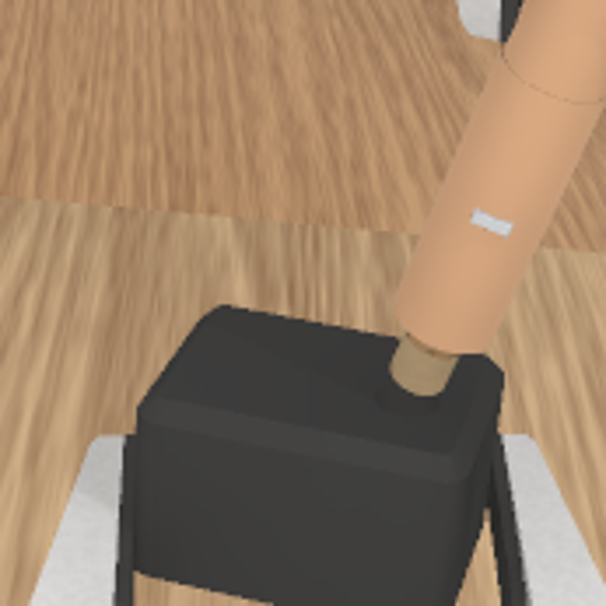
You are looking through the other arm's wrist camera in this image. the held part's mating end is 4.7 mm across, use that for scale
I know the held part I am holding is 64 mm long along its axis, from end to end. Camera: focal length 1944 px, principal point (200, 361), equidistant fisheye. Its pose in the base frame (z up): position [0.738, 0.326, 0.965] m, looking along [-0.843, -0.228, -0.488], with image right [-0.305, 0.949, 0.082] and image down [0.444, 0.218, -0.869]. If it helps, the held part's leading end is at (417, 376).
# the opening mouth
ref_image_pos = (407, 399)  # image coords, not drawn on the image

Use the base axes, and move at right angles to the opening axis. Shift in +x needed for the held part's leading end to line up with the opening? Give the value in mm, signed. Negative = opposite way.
2.2

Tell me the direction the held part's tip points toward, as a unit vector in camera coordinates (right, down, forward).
[-0.27, 0.73, 0.63]

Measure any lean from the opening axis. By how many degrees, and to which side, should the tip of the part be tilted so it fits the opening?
14° to the right

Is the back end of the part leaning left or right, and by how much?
Right, 14°

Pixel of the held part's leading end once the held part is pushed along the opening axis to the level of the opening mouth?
(415, 387)

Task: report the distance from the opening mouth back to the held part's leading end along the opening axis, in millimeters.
1.0

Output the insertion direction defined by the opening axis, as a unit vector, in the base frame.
[0.00, 0.03, -1.00]

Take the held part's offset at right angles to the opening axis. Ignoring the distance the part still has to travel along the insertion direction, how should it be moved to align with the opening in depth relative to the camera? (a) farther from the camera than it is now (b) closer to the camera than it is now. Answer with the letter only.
b

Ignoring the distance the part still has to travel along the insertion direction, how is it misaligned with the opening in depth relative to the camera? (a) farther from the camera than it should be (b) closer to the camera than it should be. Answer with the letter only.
a

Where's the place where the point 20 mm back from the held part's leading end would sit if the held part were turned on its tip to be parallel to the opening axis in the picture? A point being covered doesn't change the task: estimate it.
(443, 143)

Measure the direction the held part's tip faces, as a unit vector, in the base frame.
[-0.12, -0.24, -0.96]

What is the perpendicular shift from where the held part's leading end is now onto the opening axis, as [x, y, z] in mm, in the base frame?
[2.2, -0.2, 0.0]

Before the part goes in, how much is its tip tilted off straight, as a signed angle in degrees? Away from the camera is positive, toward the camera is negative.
+9°

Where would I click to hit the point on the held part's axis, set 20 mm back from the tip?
(507, 177)

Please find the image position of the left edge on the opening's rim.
(373, 395)
